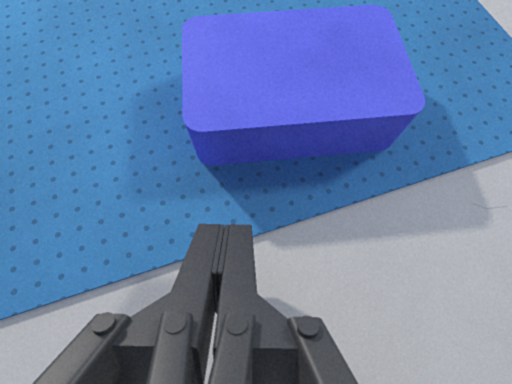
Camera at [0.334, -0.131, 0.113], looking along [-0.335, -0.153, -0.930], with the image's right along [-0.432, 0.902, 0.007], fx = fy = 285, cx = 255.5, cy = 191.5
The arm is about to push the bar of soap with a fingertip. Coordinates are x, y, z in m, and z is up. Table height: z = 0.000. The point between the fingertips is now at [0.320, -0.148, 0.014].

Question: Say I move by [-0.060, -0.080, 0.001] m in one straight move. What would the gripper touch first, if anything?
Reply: The bar of soap

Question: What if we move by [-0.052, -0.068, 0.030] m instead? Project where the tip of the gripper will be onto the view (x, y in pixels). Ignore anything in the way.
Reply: [113, 8]

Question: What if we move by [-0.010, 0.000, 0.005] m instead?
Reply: [238, 215]

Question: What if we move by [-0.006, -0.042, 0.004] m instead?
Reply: [131, 177]
